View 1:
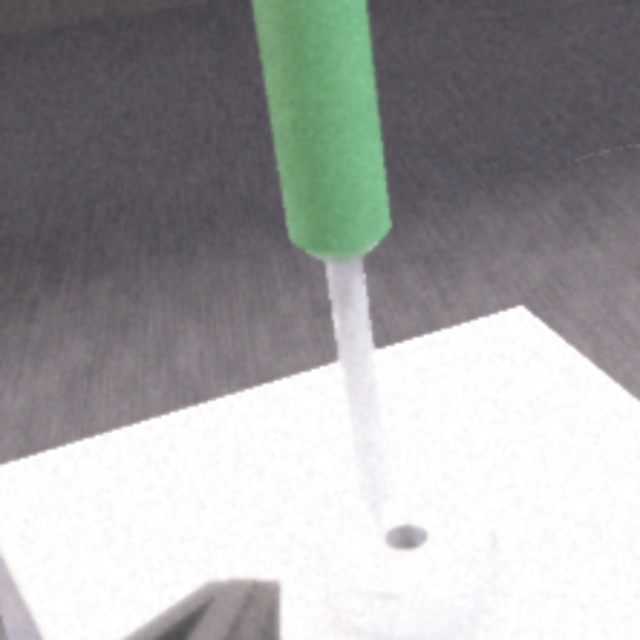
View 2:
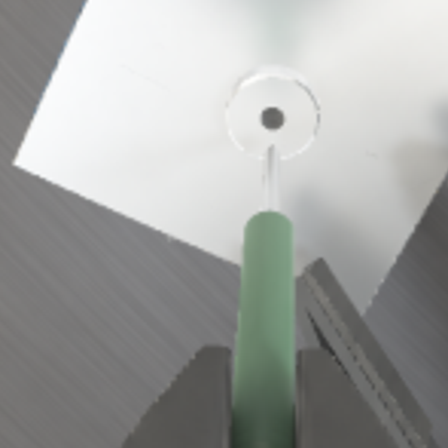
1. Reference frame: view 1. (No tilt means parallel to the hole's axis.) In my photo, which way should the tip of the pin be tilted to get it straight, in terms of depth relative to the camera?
Toward the camera
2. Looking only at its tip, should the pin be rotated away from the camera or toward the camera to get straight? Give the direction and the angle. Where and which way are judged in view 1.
Toward the camera, 2°
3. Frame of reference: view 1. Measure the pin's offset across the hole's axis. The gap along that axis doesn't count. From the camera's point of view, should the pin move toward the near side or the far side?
Toward the far side.
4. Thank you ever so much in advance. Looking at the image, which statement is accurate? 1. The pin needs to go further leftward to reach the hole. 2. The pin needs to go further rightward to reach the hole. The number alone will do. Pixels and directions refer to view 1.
2
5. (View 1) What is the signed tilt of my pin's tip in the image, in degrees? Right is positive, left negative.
2°
